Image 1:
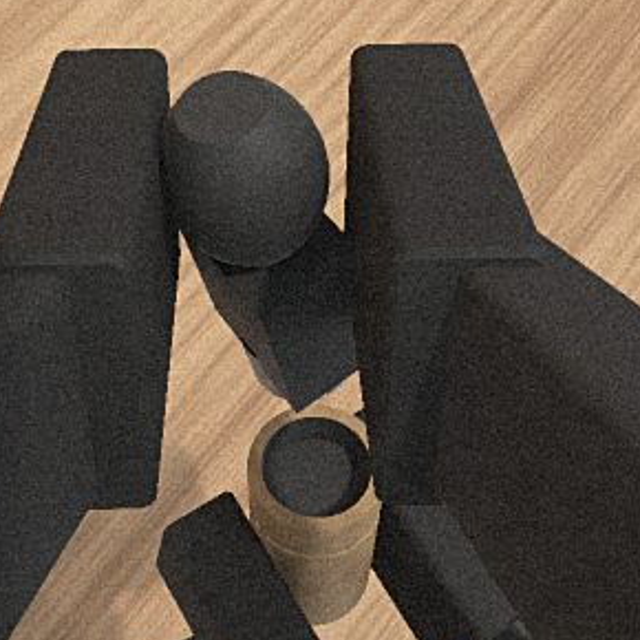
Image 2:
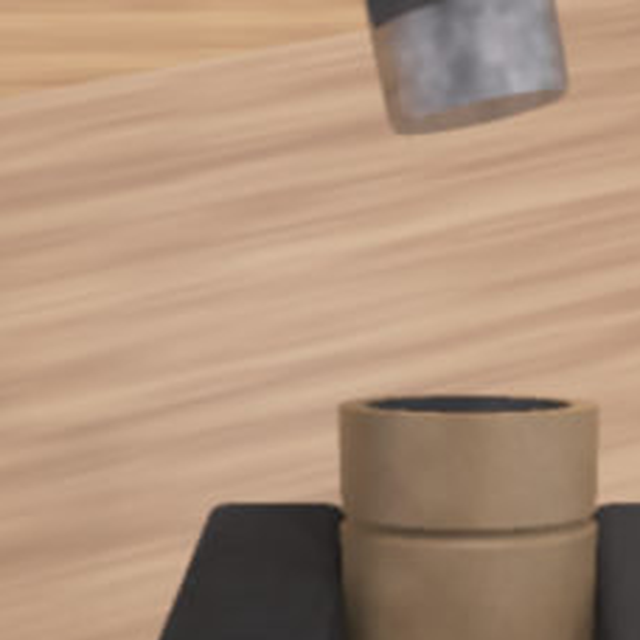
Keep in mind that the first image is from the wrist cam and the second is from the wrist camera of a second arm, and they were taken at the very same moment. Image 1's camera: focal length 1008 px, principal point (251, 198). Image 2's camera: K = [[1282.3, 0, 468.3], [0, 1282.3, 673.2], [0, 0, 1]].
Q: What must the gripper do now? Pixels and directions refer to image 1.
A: Tilt the gripped insert's back end 9.7° to the right and 6.8° further from the camera, pivoting on its tip. Shift the gripped insert 2.0 mm to the right and 3.7 mm nearer to the camera. Then guide it straight in.
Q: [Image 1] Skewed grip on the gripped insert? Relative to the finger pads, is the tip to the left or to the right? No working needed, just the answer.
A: Right
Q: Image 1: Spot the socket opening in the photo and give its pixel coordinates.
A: (316, 465)
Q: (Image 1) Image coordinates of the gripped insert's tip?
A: (304, 354)
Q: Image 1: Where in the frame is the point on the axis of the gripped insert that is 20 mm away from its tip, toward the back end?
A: (270, 252)
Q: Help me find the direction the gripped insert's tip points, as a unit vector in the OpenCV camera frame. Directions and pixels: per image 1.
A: [0.19, 0.58, 0.79]
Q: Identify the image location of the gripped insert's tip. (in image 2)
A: (480, 113)
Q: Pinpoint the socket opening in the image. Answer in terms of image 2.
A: (468, 404)
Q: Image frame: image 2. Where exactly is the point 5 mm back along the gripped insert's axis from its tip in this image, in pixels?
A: (463, 24)
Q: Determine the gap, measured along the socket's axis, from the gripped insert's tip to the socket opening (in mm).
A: 17.0
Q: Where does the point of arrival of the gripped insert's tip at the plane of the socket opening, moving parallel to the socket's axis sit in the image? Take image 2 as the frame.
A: (479, 398)
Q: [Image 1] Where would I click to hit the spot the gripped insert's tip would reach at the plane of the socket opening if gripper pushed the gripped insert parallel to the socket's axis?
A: (301, 435)
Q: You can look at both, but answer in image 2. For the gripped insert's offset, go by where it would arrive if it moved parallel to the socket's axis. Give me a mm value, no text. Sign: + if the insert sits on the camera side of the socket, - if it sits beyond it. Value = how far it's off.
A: -4.2
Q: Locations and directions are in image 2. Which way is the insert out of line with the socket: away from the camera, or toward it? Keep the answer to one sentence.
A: It is out of line away from the camera.
